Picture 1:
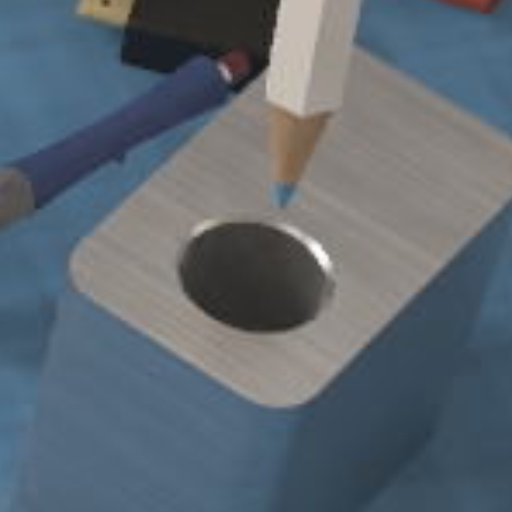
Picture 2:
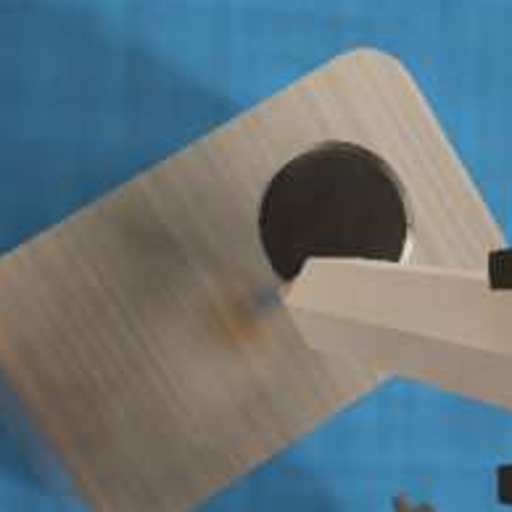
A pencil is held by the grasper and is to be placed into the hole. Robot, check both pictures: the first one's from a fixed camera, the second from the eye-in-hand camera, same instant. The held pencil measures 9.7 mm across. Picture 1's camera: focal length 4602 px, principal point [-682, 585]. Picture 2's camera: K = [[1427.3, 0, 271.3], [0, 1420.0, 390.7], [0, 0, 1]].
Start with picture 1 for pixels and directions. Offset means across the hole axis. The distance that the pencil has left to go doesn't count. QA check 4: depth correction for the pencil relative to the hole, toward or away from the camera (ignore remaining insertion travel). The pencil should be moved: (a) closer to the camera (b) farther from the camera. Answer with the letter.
a
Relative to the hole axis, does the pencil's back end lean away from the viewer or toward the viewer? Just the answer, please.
away
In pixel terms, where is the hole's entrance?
[255, 273]
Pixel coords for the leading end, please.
[281, 205]
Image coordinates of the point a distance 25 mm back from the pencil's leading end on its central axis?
[314, 34]
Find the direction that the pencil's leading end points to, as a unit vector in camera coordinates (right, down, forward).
[0.00, 0.71, 0.71]
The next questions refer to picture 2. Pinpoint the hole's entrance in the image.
[336, 224]
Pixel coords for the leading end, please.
[283, 292]
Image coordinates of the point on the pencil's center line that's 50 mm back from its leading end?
[468, 330]
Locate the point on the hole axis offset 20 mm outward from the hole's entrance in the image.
[399, 199]
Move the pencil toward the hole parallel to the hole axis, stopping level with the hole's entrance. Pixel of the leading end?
[279, 293]
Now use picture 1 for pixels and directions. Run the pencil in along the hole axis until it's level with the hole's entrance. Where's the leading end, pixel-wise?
[279, 214]
